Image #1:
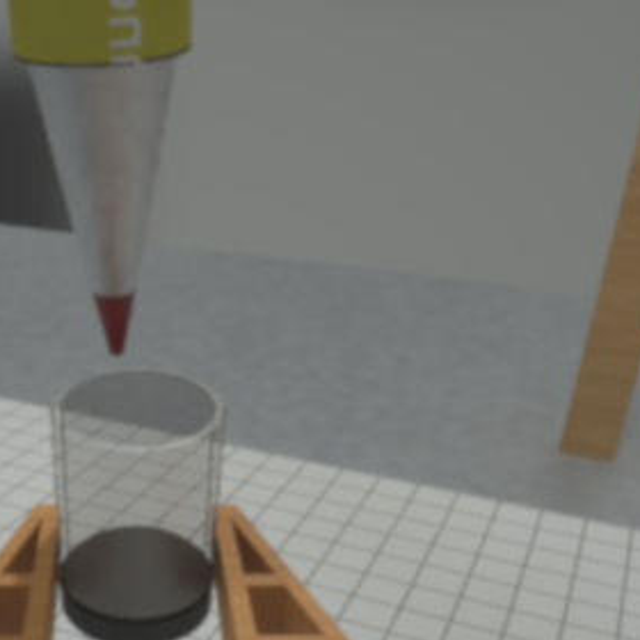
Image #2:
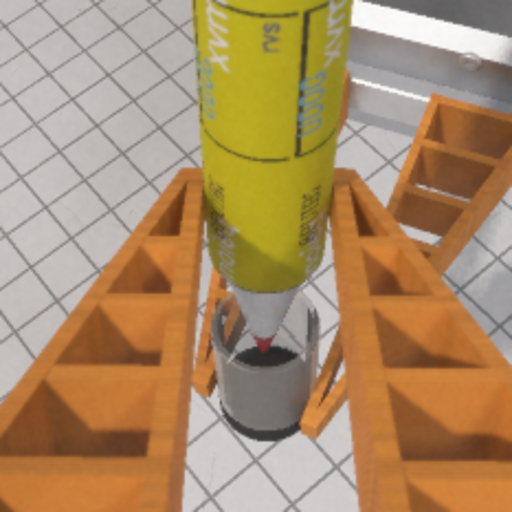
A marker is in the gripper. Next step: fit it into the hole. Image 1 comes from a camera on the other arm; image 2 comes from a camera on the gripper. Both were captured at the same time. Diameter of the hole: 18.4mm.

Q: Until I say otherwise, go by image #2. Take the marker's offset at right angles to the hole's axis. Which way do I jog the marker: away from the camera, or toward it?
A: away

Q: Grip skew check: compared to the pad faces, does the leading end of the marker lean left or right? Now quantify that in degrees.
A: 0 deg

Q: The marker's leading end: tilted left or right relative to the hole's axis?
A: left

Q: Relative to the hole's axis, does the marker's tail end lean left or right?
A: right

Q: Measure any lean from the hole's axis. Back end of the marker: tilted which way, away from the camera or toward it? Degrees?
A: Toward the camera, 2°

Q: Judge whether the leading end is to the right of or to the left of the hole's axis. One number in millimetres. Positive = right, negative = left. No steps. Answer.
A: -0.5

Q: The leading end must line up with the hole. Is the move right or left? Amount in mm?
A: 0.5 mm right

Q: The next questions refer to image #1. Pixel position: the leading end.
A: (116, 352)

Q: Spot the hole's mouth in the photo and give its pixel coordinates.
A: (137, 405)

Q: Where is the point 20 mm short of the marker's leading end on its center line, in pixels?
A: (108, 184)

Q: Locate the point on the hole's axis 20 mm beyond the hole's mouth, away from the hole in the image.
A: (139, 239)

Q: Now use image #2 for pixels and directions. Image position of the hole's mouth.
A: (265, 324)

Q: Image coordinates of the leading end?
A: (263, 347)

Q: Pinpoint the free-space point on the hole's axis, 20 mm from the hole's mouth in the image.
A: (263, 264)

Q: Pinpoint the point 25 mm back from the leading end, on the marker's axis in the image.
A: (265, 272)

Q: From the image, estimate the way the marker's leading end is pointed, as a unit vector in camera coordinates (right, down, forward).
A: [0.01, 0.58, 0.82]

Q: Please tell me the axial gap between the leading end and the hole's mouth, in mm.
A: 3.7

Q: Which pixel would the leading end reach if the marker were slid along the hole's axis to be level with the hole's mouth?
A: (264, 357)

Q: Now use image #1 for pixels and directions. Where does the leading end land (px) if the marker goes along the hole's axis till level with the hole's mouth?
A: (117, 379)
